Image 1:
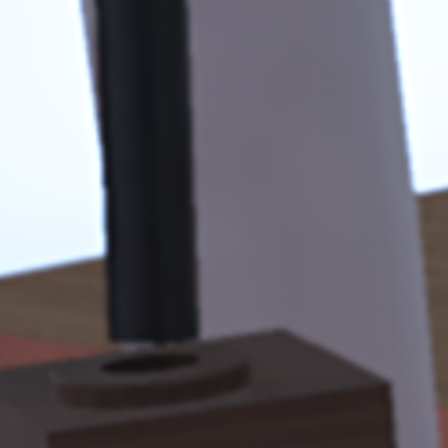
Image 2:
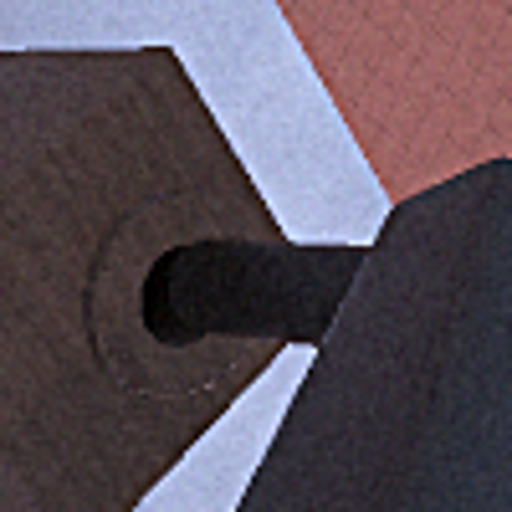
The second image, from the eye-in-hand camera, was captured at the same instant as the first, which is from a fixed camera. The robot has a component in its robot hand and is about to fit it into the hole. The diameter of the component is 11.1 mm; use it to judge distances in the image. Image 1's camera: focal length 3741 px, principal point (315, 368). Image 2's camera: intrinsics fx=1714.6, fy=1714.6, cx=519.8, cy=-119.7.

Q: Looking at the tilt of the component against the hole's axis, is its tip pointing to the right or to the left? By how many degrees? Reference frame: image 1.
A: left, 3°

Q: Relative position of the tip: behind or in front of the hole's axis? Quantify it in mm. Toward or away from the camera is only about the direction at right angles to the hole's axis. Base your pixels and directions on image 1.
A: in front, 2 mm

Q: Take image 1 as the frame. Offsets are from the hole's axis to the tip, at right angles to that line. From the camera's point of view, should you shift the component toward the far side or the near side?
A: The far side

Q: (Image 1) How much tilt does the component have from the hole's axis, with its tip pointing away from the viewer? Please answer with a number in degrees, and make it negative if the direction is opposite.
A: -1

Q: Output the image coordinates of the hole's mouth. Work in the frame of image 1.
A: (150, 363)

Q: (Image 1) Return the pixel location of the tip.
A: (154, 337)

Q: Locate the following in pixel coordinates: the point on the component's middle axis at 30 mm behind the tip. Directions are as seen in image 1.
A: (144, 81)

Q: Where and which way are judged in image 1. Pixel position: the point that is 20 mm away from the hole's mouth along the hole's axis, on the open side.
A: (134, 195)

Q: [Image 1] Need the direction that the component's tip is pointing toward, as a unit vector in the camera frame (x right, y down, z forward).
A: [0.03, 0.99, 0.16]

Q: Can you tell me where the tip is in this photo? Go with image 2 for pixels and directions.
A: (210, 285)

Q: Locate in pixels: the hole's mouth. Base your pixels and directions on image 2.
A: (183, 295)

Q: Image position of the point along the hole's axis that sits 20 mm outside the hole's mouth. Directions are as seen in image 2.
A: (283, 312)

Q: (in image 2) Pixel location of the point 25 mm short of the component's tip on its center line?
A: (332, 295)

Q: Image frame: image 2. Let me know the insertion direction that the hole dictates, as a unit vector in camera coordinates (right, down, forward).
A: [-0.70, 0.08, 0.71]

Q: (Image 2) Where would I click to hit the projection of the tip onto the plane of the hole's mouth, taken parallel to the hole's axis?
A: (194, 282)

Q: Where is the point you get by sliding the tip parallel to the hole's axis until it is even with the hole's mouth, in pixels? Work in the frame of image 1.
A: (156, 365)

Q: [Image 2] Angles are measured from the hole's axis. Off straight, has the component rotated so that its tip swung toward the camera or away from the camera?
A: Away from the camera

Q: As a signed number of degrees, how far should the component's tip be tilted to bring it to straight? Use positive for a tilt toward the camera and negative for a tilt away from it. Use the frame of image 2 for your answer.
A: +3°
